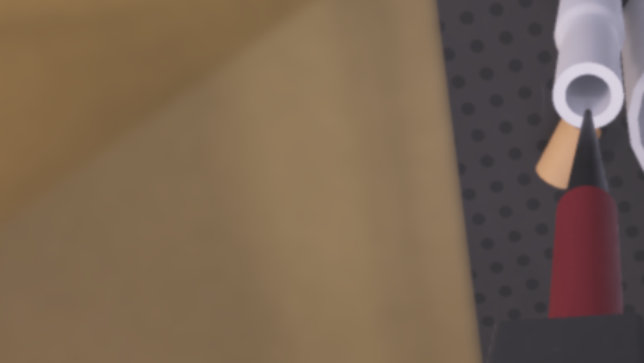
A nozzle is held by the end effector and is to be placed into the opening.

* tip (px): (587, 112)
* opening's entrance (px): (588, 96)
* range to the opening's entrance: 16.6 cm
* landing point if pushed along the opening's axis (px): (588, 97)
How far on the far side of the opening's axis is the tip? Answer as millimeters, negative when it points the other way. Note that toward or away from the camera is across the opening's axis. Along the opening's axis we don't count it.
+0.3
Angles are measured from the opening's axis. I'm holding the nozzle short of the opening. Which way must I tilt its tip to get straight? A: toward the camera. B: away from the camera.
B
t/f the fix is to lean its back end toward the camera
true
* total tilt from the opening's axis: 2 degrees
